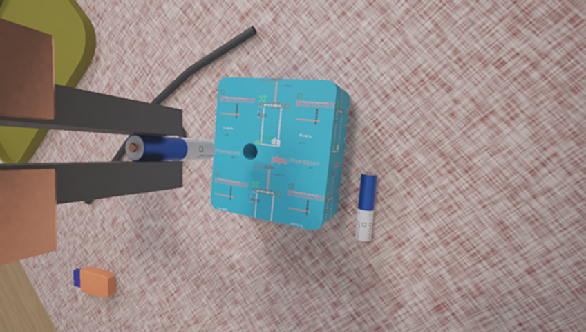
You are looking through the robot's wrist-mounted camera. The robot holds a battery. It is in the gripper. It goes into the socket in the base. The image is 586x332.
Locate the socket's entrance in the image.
(250, 151)
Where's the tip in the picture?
(207, 149)
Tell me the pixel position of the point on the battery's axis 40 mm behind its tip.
(143, 148)
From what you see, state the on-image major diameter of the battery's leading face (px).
20 px
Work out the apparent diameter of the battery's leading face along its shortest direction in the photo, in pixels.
16 px
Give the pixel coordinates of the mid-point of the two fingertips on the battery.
(164, 148)
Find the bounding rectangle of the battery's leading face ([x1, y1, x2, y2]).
[199, 140, 215, 159]
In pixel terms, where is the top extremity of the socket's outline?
(249, 143)
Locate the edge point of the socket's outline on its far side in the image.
(242, 151)
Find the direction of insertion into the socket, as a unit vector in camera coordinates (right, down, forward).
[0.38, -0.07, 0.92]
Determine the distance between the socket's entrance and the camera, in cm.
20.3 cm
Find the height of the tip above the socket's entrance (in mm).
44 mm
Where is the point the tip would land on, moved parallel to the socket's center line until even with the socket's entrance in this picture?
(250, 148)
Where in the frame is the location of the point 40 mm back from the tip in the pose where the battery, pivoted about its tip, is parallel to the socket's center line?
(143, 151)
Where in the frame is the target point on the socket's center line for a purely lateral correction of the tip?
(207, 153)
